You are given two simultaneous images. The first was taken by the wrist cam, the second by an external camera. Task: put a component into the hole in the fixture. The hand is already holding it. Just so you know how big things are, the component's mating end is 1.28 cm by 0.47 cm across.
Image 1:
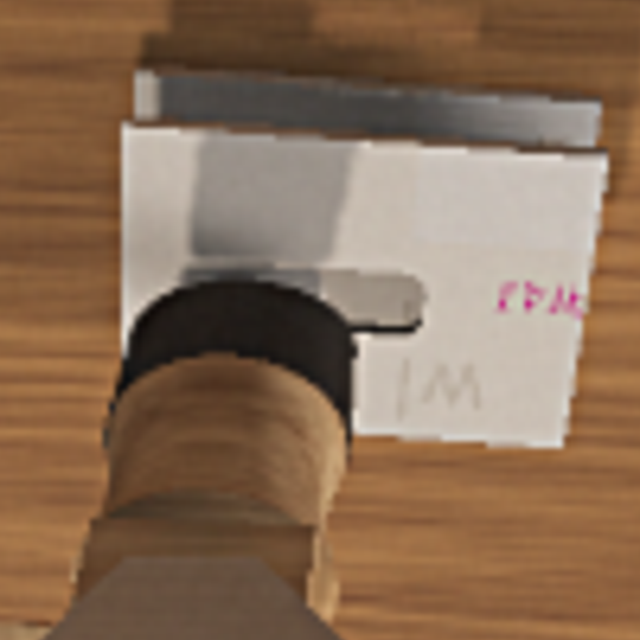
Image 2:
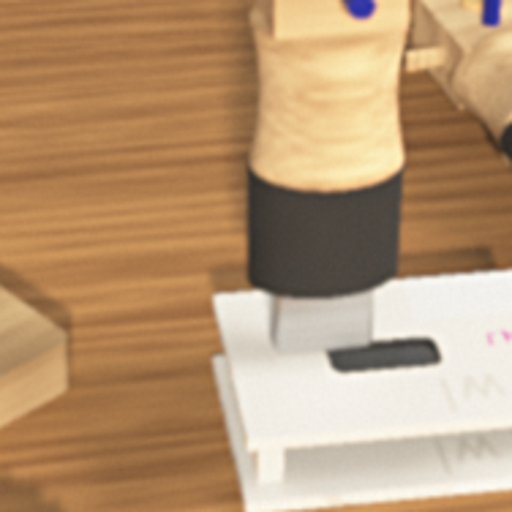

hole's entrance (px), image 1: (341, 301)
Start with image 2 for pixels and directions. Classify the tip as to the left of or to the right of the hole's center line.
left
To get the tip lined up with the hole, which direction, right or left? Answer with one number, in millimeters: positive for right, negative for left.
8.1
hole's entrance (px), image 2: (384, 354)
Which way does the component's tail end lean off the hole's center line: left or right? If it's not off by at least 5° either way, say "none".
none
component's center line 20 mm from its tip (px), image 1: (232, 404)
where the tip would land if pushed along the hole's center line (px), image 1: (252, 278)
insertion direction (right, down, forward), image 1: [0.10, -0.60, 0.80]
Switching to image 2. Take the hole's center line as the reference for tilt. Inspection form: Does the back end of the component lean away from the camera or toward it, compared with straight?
The back end leans 3.5° away from the camera.
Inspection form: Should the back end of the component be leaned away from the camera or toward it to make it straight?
The back end should be leaned 3.5° toward the camera.
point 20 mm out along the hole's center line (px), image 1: (330, 429)
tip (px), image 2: (320, 340)
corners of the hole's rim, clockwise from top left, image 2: (323, 344), (434, 334), (445, 365), (332, 375)
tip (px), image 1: (250, 289)
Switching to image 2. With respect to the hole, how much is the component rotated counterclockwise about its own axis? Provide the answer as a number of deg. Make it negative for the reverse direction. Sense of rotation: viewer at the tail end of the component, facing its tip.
2.6
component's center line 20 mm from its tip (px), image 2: (324, 203)
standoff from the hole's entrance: 1.8 mm
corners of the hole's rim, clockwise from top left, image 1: (260, 263), (426, 275), (420, 338), (257, 326)
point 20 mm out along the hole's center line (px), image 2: (392, 223)
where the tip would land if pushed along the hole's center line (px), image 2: (320, 352)
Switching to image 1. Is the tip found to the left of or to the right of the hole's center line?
left
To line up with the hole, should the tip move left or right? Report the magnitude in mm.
right, 8.0 mm
